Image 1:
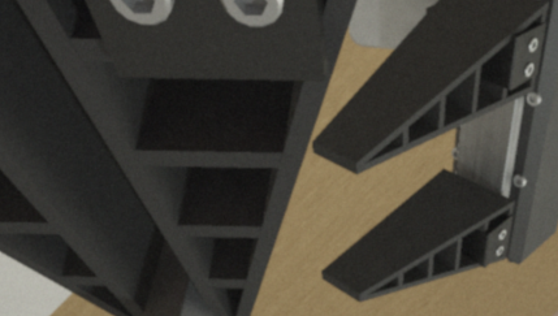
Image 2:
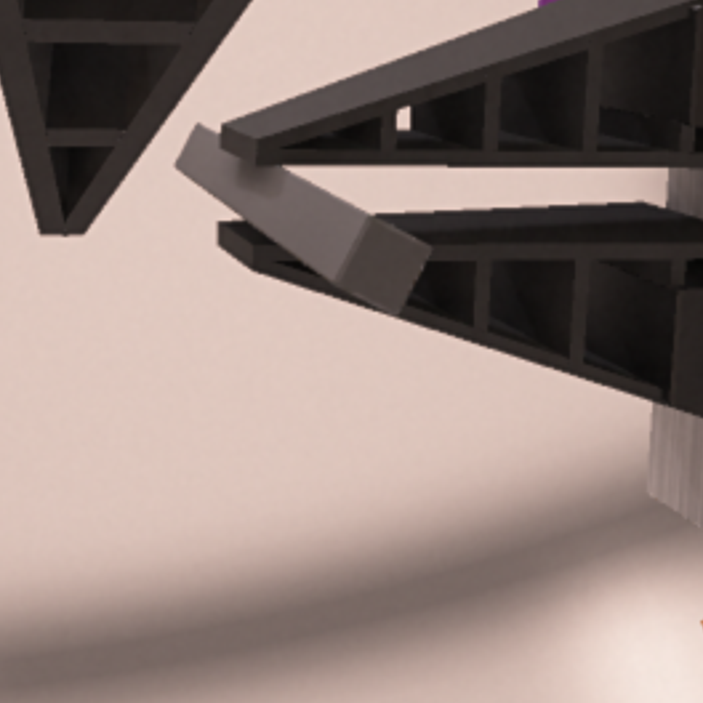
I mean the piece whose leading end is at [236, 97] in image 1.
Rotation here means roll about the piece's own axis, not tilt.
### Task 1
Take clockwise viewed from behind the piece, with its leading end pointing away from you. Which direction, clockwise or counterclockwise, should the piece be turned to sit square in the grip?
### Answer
Clockwise
